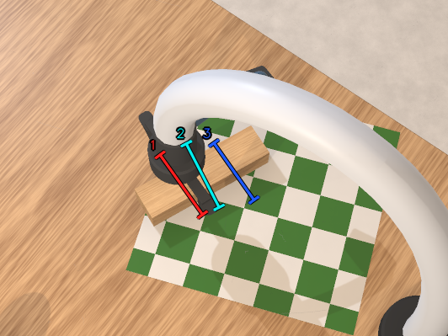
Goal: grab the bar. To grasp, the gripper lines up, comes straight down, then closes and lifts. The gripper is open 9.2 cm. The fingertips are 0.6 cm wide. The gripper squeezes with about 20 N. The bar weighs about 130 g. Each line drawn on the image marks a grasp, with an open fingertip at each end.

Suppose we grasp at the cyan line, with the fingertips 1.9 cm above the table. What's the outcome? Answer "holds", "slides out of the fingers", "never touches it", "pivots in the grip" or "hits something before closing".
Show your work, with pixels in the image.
Open fingertips: [186, 143] and [219, 207]
Way in: clear.
The fingers overlap it by 1.2 cm from their tips.
Width at the pads: 4.2 cm
Once gripped, the pads press on it about 5° from head-on.
Weight: about 130 g
Center of mass: [202, 175], 0.2 cm horizontally from the middle of where it's gripped
The pads can hold that.
Answer: holds
